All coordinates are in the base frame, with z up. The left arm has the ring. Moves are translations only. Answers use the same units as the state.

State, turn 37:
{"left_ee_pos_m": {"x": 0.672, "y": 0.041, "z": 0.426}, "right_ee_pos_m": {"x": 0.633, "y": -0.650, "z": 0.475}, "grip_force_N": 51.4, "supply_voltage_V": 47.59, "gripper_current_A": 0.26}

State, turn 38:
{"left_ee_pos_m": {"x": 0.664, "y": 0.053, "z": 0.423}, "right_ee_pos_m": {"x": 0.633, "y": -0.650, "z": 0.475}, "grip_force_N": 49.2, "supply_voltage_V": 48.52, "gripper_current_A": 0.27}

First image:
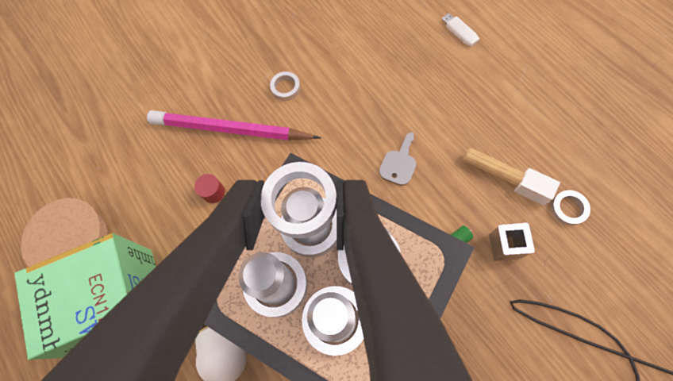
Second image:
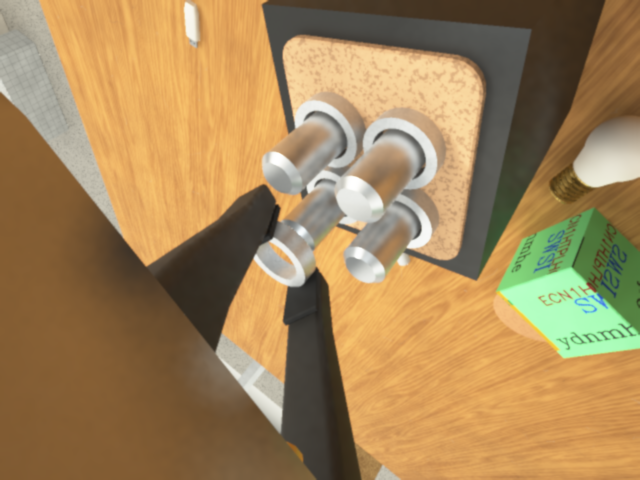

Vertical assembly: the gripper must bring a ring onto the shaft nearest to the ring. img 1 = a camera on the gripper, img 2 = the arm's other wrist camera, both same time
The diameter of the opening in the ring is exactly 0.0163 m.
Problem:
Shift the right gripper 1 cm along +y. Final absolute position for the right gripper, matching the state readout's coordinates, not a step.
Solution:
{"x": 0.633, "y": -0.640, "z": 0.475}
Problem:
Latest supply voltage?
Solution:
48.52 V
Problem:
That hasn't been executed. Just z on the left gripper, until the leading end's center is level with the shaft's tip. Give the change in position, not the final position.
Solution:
{"x": 0.000, "y": 0.000, "z": -0.003}
